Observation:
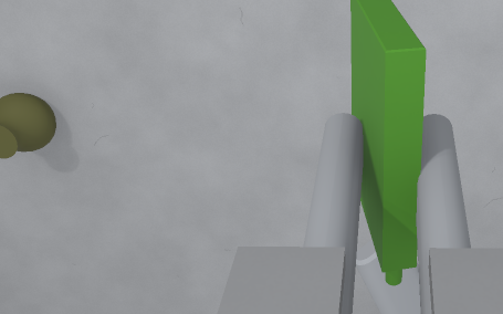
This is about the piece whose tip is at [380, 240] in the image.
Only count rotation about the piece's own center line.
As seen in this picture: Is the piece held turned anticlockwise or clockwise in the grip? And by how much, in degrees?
13 deg anticlockwise
